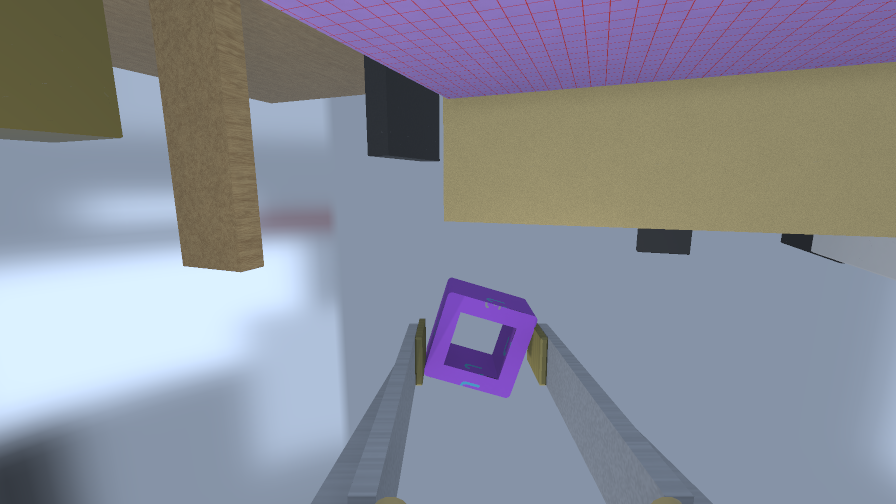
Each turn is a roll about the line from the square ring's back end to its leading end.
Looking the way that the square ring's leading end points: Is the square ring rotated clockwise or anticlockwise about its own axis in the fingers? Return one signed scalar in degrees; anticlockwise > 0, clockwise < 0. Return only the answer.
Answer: -17
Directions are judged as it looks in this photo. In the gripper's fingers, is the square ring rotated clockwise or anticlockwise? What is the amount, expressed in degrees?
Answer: Clockwise, 17°
